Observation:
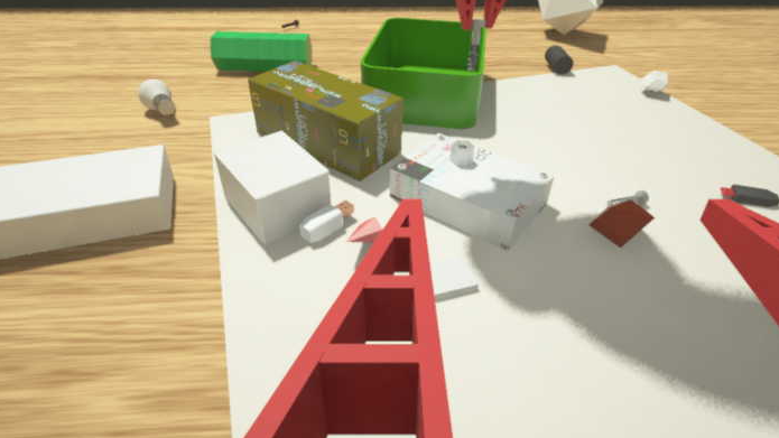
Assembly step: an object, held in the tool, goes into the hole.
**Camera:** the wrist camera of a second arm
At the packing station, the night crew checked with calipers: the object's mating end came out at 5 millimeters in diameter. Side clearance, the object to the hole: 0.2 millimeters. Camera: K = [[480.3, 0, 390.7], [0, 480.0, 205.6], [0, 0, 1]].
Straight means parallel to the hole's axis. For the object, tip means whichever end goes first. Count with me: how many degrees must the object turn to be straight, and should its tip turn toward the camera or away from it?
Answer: 11.6 degrees, away from the camera.

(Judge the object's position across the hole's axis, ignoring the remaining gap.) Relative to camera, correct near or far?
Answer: Near

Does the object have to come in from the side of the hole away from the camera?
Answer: Yes
